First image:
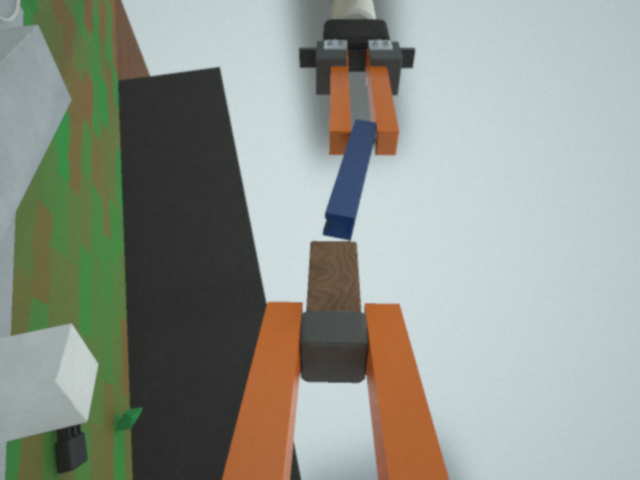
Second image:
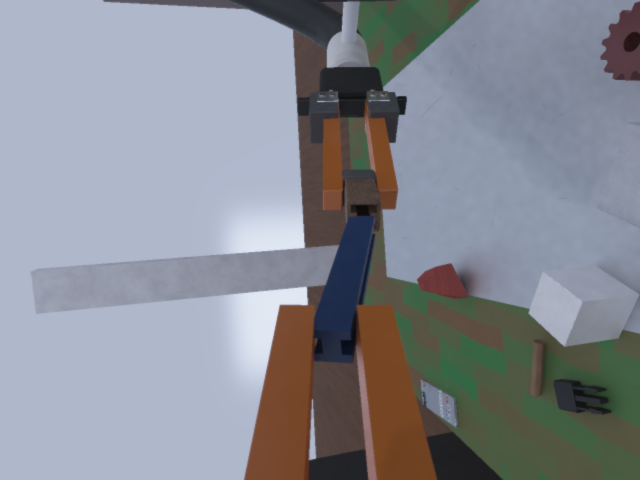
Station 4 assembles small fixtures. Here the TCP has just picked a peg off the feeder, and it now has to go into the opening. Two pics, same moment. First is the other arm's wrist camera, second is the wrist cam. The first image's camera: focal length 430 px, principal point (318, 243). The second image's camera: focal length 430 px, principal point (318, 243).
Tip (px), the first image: (338, 226)
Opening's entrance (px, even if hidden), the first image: (333, 258)
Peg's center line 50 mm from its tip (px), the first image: (354, 169)
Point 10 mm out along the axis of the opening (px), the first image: (333, 243)
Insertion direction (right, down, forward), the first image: [-0.02, 0.64, -0.77]
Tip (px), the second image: (362, 227)
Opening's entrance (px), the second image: (363, 216)
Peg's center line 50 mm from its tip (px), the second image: (349, 276)
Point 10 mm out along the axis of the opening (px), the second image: (365, 224)
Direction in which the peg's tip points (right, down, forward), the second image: [0.20, -0.45, 0.87]
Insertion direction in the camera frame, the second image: [0.02, -0.47, 0.88]
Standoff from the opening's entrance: 18.8 mm
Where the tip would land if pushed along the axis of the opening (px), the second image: (359, 213)
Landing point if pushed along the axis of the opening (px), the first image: (338, 254)
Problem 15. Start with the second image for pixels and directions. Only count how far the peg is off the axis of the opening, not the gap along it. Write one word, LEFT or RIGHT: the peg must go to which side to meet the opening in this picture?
RIGHT
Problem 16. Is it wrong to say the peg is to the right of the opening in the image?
Yes
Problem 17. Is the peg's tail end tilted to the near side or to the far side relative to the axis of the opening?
Near side
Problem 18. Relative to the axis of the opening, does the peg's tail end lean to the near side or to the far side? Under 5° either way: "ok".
ok
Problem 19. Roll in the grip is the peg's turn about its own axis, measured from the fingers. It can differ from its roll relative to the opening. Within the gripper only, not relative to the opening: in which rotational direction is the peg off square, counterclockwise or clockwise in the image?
Counterclockwise
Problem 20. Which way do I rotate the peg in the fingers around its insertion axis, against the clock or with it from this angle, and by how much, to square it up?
With the clock, 5°
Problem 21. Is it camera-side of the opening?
Yes.
